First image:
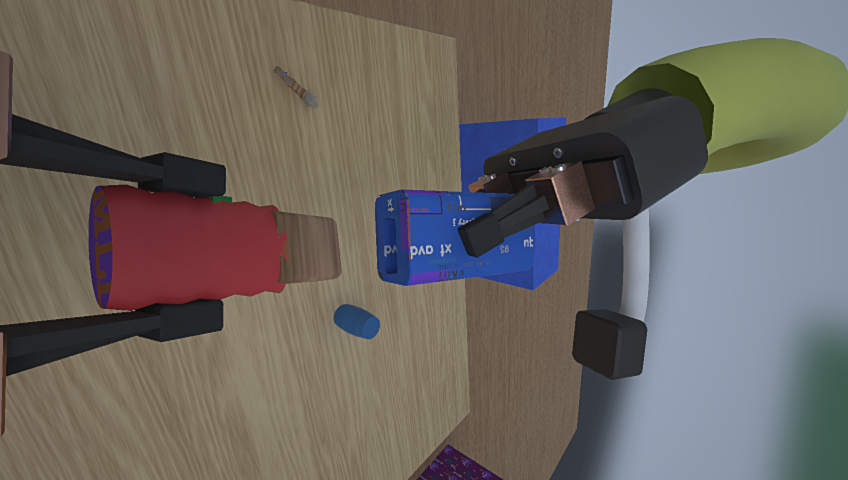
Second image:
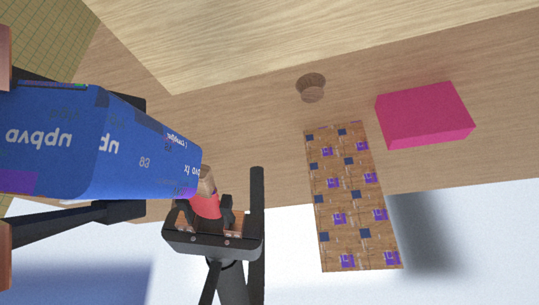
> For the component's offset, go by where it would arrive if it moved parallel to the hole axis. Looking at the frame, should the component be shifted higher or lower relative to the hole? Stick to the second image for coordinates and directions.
Lower
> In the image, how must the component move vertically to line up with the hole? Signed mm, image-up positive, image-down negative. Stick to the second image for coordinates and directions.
-2 mm
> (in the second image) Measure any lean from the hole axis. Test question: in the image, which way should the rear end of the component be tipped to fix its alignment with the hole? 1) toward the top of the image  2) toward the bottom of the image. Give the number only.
1
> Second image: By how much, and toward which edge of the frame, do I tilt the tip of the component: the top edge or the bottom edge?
29.2° toward the bottom edge
